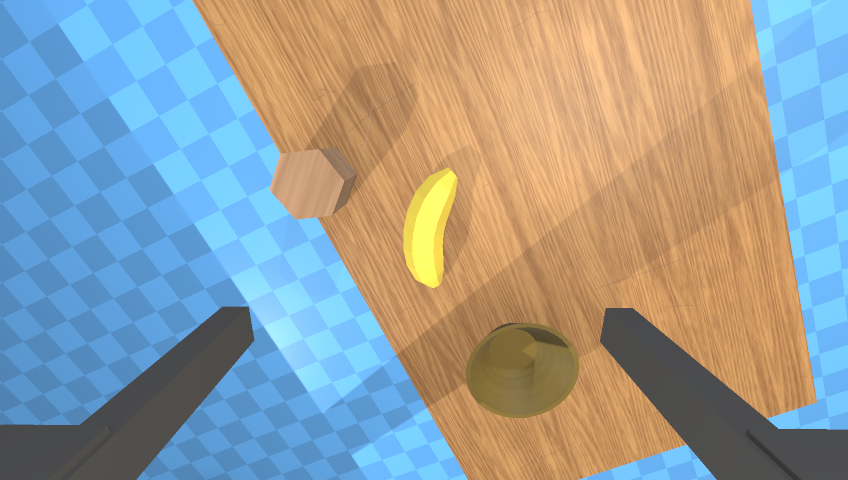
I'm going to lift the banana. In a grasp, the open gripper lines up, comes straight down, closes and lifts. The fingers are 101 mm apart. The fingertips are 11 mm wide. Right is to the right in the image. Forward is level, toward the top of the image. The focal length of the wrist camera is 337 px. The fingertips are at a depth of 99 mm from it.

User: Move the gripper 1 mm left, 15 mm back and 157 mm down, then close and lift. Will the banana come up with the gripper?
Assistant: Yes

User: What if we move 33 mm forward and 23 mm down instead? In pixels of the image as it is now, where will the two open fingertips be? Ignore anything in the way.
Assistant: (274, 194) and (580, 194)

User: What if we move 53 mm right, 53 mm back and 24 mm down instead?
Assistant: (431, 404) and (681, 405)

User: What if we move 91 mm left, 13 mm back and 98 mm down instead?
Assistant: (184, 252) and (356, 253)

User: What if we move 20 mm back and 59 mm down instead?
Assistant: (320, 294) and (532, 294)
